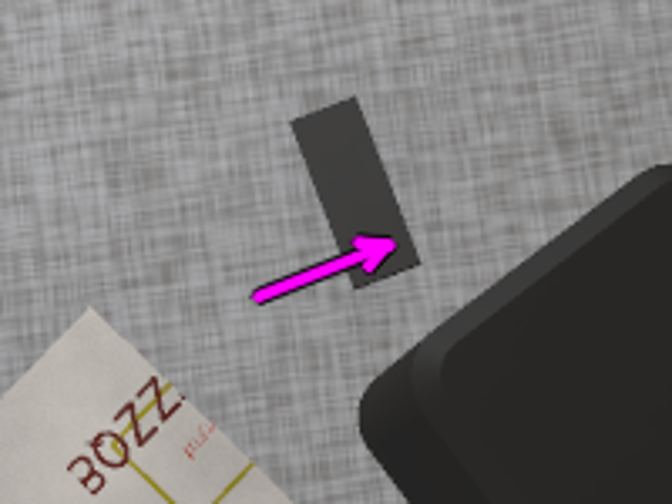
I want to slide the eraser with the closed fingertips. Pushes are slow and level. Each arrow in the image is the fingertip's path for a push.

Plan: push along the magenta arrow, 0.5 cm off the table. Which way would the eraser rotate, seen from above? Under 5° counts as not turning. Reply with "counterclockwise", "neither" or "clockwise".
counterclockwise
